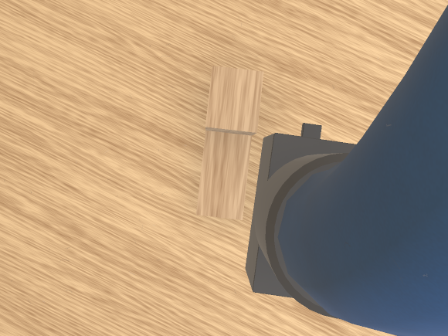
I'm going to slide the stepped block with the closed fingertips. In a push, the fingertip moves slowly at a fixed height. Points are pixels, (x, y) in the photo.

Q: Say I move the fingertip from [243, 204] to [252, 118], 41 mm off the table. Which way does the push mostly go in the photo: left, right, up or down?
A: up

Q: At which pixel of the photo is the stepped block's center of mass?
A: [230, 121]

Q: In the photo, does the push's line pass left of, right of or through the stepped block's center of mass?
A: Right of it

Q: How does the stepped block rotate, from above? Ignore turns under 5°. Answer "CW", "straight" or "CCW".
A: CCW
